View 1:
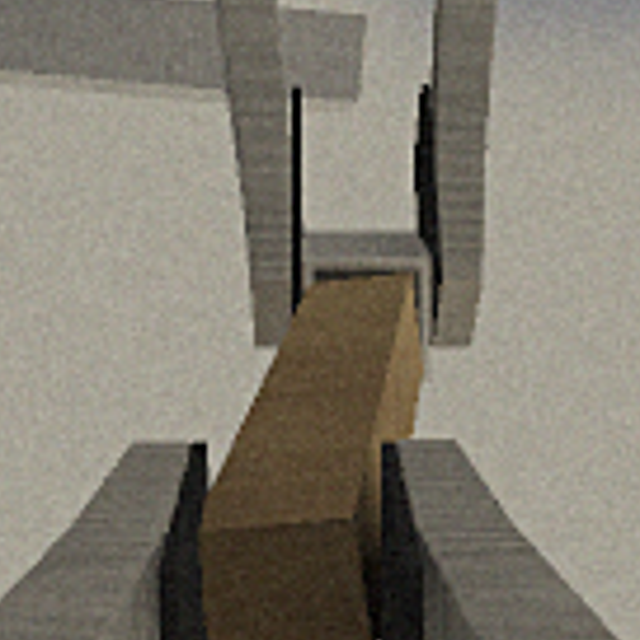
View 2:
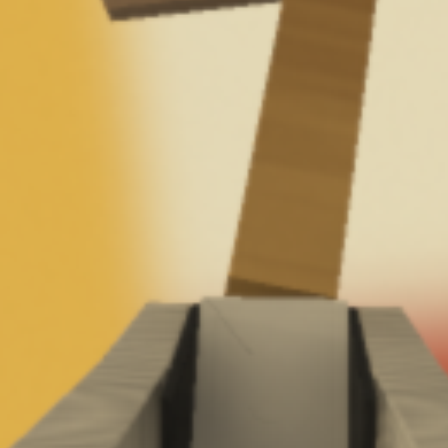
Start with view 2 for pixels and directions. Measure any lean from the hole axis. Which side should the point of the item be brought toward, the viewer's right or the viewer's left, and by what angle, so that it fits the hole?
The viewer's right, 7°
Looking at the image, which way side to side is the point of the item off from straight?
Left
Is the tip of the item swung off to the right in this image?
No.
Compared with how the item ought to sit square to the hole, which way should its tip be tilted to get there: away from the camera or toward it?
Away from the camera
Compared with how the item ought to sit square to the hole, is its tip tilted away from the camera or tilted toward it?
Toward it
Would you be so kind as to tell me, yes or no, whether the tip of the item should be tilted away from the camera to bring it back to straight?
Yes
